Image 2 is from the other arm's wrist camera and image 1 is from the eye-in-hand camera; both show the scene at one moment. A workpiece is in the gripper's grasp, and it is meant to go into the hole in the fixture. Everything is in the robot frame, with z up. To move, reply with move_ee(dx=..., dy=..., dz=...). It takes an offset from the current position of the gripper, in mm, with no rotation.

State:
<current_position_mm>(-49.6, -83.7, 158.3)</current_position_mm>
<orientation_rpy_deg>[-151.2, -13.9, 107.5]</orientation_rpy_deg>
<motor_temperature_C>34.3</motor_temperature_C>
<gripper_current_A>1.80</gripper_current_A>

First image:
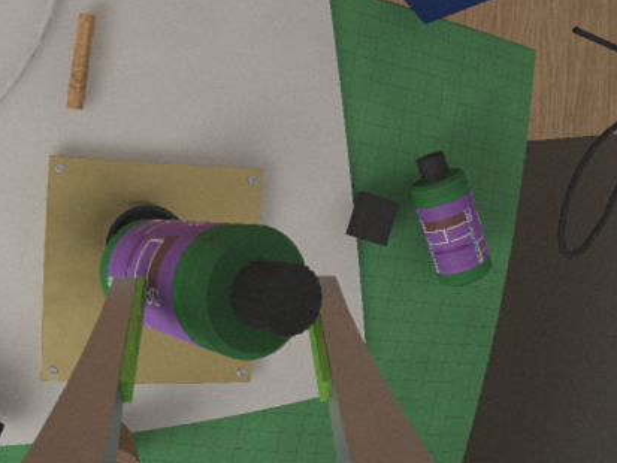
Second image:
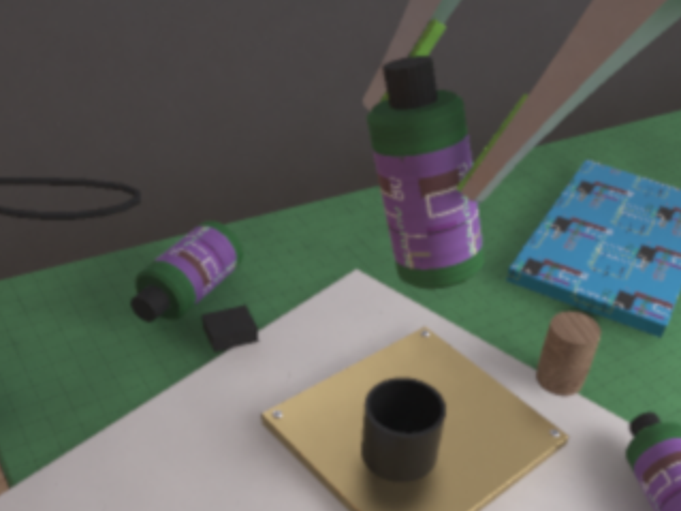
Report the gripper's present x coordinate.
-49.6

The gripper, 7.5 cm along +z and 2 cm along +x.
move_ee(dx=20.0, dy=0.0, dz=75.0)
